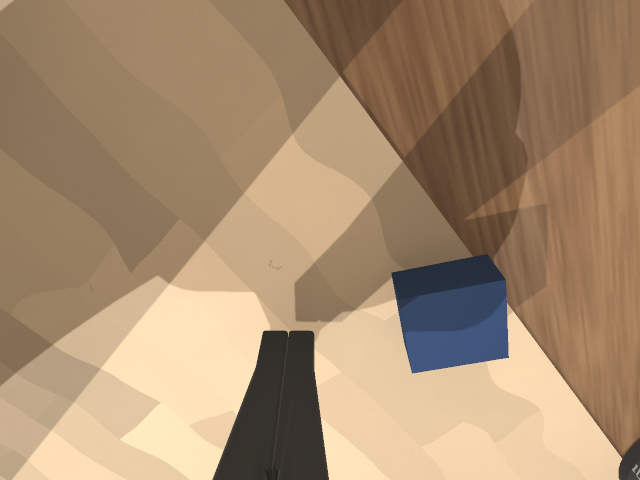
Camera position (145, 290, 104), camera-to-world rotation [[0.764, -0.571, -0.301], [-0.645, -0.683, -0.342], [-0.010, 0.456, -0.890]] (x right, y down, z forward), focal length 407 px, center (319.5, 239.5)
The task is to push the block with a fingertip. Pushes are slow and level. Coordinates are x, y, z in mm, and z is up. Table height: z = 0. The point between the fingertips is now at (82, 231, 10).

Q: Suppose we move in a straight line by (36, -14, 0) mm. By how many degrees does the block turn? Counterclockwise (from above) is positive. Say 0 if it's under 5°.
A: -14

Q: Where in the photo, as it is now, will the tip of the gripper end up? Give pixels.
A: (414, 316)

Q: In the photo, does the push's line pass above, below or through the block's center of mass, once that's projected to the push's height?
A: Above it
